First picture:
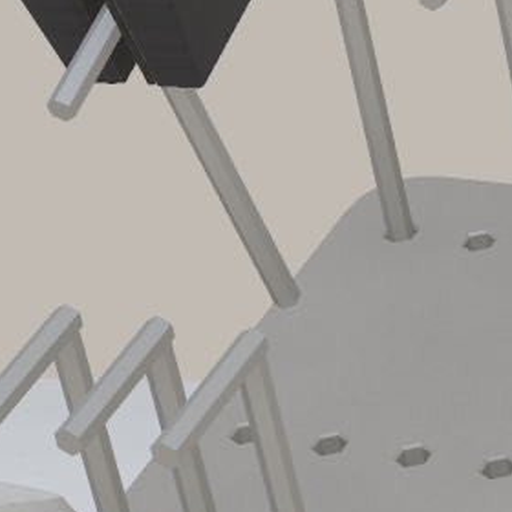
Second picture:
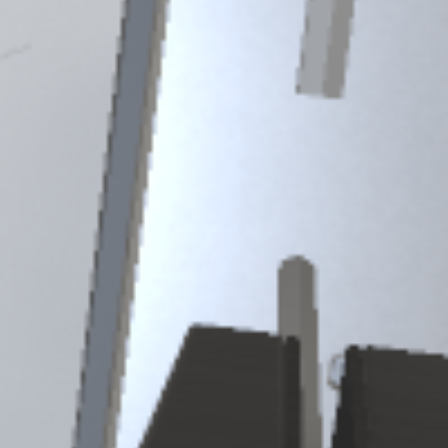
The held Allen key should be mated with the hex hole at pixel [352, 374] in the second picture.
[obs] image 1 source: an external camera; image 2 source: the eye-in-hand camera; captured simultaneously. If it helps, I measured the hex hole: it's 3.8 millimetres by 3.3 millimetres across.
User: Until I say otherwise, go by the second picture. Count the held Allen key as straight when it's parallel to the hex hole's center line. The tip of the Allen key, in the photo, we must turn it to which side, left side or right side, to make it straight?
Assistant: left
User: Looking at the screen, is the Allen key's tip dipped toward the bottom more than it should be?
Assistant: No
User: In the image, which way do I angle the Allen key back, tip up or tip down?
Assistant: Tip down
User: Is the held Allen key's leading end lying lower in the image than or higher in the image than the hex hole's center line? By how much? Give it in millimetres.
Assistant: higher, 9.7 mm
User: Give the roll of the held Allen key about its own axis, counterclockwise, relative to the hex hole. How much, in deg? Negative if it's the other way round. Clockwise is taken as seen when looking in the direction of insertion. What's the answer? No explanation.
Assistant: 0
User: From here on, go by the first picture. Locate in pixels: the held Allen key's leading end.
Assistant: [288, 299]
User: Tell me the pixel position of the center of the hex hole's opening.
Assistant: [329, 443]
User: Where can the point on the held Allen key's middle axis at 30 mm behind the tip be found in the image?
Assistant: [188, 109]
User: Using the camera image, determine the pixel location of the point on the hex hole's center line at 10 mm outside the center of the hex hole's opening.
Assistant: [311, 369]
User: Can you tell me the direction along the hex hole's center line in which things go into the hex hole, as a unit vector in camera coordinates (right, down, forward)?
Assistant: [0.16, 0.82, 0.55]
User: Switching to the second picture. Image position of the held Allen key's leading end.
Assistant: [296, 272]
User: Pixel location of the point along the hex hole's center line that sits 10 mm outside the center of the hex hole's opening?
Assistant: [367, 393]
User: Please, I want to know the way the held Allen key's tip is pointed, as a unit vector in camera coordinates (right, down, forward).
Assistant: [-0.02, -0.36, 0.93]
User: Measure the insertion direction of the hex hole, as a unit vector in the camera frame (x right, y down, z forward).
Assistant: [-0.10, -0.14, 0.99]
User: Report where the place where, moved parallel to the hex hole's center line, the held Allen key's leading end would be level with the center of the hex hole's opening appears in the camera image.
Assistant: [283, 257]
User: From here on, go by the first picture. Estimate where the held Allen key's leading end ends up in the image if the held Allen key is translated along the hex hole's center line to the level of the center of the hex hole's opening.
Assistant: [309, 387]
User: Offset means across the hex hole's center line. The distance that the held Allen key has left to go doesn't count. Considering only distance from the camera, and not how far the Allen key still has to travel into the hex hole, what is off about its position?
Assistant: It is too far from the camera
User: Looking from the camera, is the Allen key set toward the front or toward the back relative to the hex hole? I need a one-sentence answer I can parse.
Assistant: It is set toward the back.
